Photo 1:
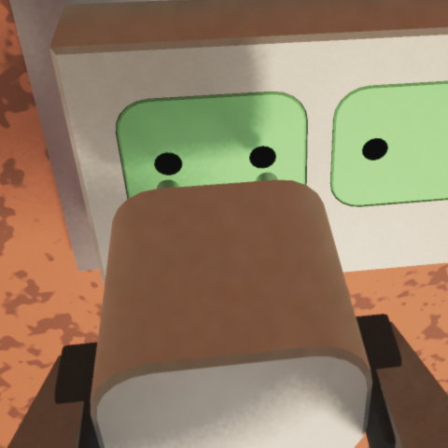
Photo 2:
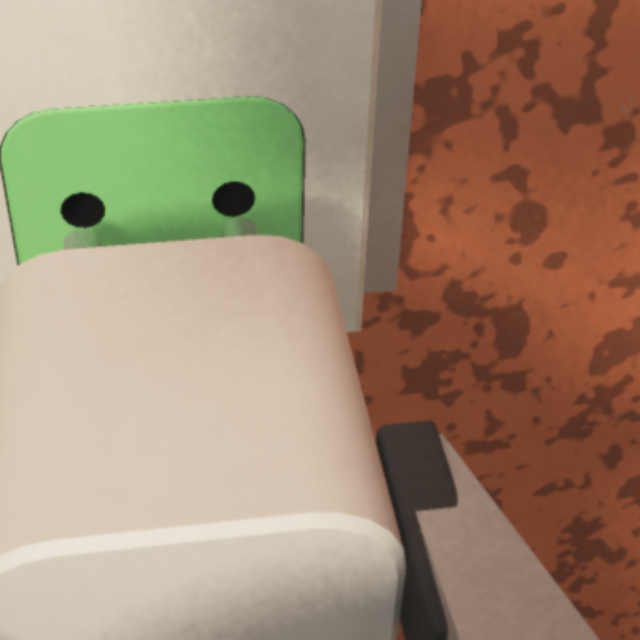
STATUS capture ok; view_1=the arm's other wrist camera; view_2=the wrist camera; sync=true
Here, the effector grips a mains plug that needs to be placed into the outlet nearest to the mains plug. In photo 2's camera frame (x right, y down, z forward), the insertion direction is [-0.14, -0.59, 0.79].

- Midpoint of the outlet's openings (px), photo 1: (215, 160)
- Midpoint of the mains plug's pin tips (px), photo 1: (217, 183)
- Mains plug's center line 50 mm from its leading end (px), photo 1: (234, 397)
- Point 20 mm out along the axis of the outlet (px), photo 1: (220, 222)
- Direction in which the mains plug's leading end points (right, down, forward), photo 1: [-0.14, -0.59, 0.79]
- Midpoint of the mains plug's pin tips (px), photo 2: (161, 234)
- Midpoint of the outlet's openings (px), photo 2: (158, 204)
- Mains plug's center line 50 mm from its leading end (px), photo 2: (187, 588)
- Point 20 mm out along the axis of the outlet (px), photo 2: (166, 308)
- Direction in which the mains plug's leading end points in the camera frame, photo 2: [-0.14, -0.60, 0.79]
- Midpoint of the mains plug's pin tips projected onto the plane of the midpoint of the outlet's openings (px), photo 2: (158, 201)
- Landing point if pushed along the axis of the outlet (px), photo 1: (216, 163)
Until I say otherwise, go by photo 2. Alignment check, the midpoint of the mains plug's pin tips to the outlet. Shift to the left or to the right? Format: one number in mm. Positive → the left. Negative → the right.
0.0
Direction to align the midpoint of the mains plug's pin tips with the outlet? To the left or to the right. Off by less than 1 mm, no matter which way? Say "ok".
ok
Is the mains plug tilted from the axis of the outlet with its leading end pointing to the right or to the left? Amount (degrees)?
0°
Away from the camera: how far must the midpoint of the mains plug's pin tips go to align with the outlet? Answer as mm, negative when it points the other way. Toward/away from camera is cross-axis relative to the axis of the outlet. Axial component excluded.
+0.6
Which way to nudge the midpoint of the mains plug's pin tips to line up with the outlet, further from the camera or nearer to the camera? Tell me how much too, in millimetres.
Further, 0.6 mm
